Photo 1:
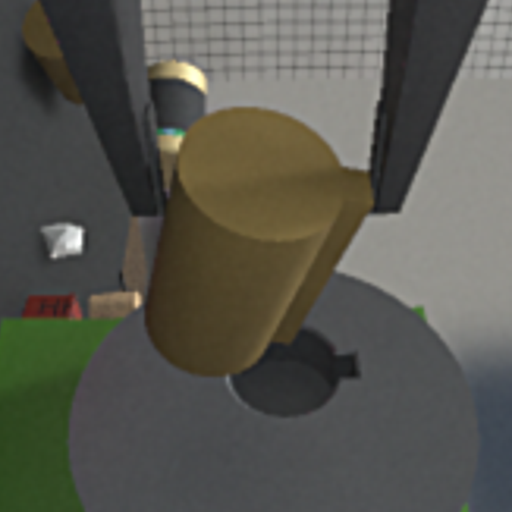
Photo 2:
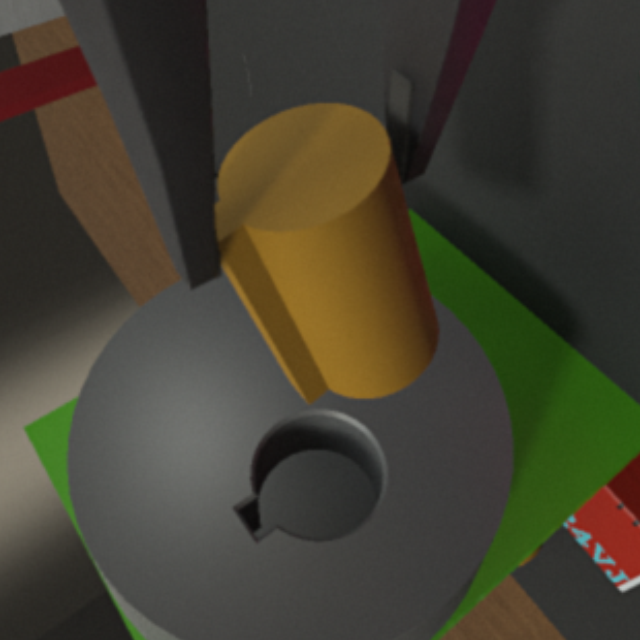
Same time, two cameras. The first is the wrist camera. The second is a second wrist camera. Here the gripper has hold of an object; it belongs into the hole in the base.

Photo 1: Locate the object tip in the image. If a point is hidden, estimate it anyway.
(207, 318)

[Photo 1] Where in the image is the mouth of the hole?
(283, 367)

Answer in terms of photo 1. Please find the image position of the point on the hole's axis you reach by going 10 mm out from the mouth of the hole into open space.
(284, 347)

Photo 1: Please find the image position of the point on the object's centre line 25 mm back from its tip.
(228, 263)

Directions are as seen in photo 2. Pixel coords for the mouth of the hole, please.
(319, 471)

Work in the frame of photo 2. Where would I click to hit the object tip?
(371, 336)

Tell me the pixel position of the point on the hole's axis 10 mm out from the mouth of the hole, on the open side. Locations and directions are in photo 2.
(319, 451)

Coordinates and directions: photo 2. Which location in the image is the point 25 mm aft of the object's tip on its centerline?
(344, 270)

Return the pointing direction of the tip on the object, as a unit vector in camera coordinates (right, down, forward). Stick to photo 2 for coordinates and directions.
[0.26, 0.66, 0.71]

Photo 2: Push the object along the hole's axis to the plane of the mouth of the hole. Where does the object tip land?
(362, 409)

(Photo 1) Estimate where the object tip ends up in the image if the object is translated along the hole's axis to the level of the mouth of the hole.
(216, 389)

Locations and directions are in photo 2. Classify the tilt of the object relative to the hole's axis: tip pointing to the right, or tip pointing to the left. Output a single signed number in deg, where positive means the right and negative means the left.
+16

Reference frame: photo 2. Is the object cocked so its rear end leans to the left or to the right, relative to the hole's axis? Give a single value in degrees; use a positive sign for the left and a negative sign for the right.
+16

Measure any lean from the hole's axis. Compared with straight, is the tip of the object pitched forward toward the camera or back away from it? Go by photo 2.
The tip is pitched back away from the camera.

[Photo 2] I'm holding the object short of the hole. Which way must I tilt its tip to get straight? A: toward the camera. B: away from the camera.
A

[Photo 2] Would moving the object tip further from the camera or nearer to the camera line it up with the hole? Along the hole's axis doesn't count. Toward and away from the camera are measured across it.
Nearer

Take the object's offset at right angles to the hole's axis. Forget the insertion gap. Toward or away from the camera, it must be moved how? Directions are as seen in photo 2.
Toward the camera

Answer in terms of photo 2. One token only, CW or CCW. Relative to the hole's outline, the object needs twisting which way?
CCW
